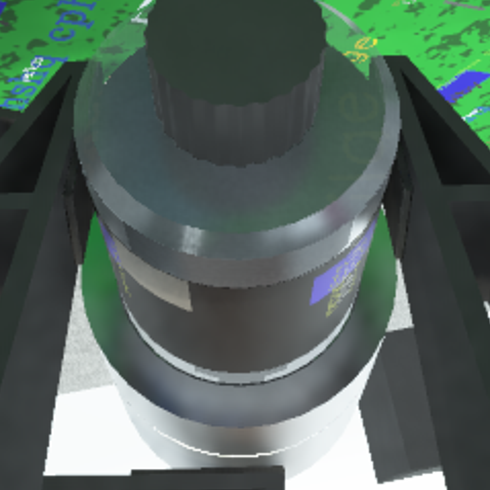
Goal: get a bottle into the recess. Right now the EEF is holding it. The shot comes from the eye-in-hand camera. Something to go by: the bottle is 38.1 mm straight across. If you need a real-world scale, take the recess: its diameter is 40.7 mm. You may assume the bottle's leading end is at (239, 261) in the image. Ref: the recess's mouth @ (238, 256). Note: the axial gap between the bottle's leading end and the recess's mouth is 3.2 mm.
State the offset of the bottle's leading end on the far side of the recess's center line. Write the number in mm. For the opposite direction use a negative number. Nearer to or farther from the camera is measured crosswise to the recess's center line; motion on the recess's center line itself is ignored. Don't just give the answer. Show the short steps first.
Leading end at (239, 261), recess at (238, 256)
Gap along the axis ≈ 3.2 mm
Pushed straight in, it lands at (239, 269)
Its miss has a component of 13.7 px closer to the camera
Scale that way ≈ 5.87 px/mm
Offset = 13.7 / 5.87 = 2.3 mm
=> -2.3
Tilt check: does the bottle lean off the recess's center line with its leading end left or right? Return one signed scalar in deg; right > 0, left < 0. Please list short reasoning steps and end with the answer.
Leading end at (239, 261)
50 mm back along its center line: (236, 86)
If it were straight, that would be at (235, 86)
The difference has a component of 0.6 px right
At about 8.78 px/mm, that's 0.6 / 8.78 = 0.1 mm
Its rear end leans asin(0.1 / 50) = 0° that way
=> 0
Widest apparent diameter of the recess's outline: 246 px
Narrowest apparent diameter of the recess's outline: 236 px
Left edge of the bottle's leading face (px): (133, 263)
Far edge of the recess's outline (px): (236, 148)
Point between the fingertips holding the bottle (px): (236, 91)
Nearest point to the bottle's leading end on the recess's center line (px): (238, 248)
